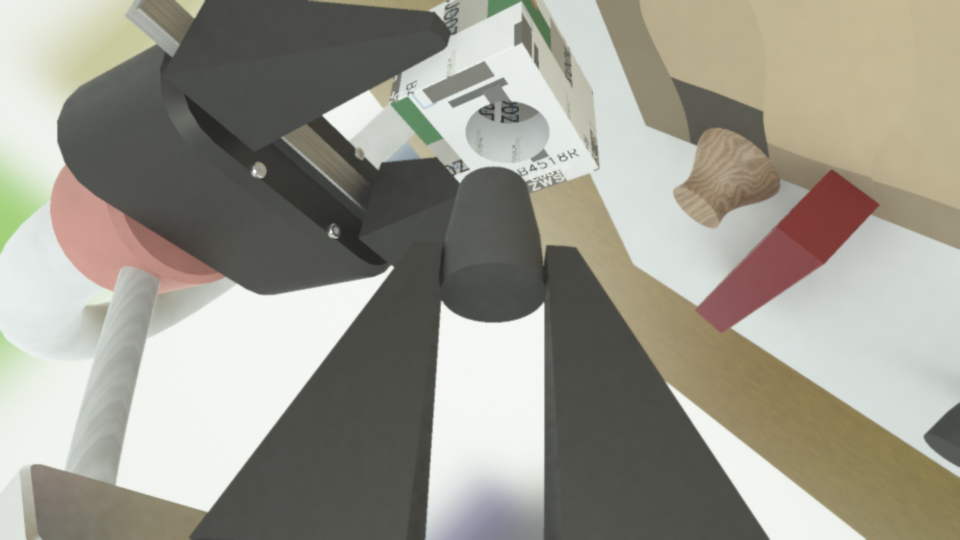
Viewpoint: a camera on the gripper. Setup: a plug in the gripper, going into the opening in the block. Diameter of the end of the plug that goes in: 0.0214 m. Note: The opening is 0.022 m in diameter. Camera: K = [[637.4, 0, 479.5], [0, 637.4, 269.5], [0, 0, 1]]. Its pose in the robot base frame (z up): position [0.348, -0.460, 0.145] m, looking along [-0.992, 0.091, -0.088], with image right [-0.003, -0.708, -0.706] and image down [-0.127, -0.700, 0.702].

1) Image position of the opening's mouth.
(507, 133)

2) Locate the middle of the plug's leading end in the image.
(493, 191)

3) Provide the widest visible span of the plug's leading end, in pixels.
69 px

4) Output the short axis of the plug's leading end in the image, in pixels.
48 px

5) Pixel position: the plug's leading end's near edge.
(493, 166)

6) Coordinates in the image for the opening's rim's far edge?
(506, 163)

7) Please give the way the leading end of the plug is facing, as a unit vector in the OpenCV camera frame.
[0.01, -0.80, 0.60]

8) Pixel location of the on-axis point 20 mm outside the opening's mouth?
(506, 192)

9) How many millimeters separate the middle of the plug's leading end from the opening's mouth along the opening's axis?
20.9 mm

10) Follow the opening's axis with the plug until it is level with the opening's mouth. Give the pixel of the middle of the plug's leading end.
(495, 129)

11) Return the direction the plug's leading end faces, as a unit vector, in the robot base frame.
[-0.49, 0.61, -0.62]

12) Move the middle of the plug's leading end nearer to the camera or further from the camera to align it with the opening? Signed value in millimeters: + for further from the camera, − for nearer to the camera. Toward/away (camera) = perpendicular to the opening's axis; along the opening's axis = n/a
+1.2

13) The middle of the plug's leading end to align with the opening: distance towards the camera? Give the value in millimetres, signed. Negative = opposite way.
-1.2

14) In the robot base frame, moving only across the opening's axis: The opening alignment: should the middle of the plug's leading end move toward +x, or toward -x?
-x

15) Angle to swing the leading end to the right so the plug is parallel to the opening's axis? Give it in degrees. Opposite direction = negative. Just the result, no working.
+2

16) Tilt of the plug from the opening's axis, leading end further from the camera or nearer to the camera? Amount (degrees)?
Further, 3°

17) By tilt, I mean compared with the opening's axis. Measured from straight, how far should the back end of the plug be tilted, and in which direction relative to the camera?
3°, away from the camera

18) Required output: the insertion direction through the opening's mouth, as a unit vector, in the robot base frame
[-0.45, 0.60, -0.66]
